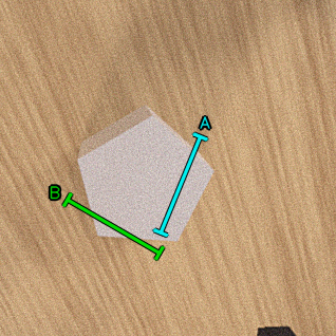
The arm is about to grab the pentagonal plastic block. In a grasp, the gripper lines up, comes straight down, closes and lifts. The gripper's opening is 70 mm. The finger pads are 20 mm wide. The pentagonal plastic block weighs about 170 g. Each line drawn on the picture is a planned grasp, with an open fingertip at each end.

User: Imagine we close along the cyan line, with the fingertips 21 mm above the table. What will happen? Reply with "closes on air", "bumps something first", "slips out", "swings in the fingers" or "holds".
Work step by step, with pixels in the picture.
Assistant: Open fingertips: (160, 232) and (200, 136)
Way in: clear.
The fingers overlap it by 24 mm from their tips.
Width at the pads: 60 mm
Once gripped, the pads press on it about 20° from head-on.
Weight: about 170 g
Center of mass: (140, 175), 29 mm horizontally from the middle of where it's gripped
The pads can hold that.
Answer: holds
